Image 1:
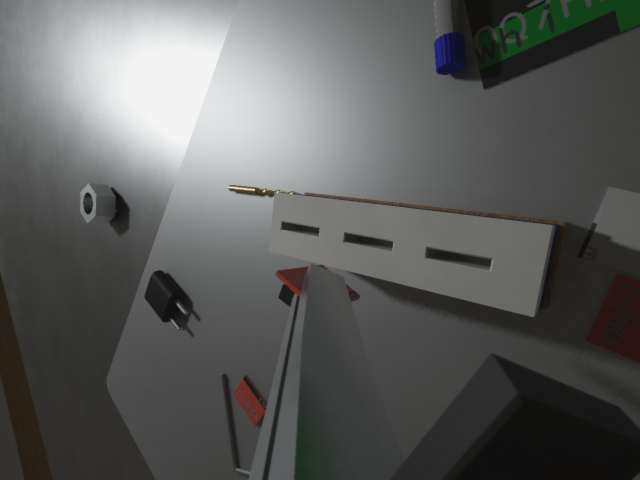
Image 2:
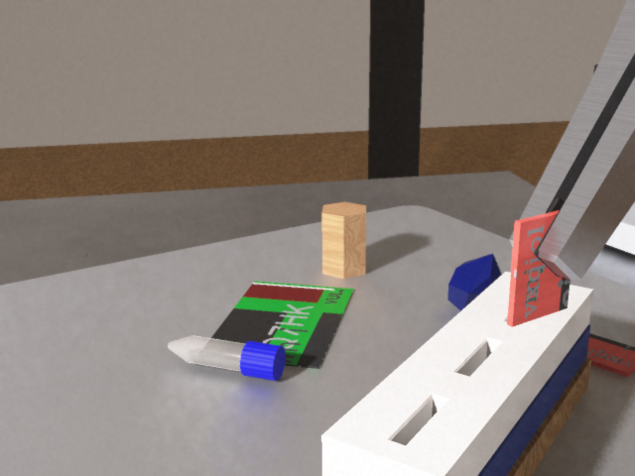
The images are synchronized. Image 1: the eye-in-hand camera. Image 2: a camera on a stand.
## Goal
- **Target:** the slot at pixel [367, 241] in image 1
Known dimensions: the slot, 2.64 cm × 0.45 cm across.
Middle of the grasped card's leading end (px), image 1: (340, 281)
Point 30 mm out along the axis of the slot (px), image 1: (332, 244)
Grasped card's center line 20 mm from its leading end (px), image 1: (314, 287)
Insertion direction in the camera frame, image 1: [0.59, -0.04, 0.80]
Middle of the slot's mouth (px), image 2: (479, 356)
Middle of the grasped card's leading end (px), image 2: (537, 316)
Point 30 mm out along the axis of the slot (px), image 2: (485, 269)
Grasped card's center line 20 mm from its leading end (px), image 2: (543, 253)
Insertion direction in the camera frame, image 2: [0.01, 0.94, 0.33]
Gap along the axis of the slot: 18.7 mm
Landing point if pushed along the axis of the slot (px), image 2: (532, 372)
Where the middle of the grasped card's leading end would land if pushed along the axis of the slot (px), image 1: (360, 277)

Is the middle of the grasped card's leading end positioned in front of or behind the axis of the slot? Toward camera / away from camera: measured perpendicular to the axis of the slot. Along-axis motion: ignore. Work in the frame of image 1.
Behind

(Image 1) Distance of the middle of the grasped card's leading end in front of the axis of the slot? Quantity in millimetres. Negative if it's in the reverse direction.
-6.6

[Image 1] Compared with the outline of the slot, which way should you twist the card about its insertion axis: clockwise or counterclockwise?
Twist it counterclockwise.

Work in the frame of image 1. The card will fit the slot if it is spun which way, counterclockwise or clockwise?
counterclockwise

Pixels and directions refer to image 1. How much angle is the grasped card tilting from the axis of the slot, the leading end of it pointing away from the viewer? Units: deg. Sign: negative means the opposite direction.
1
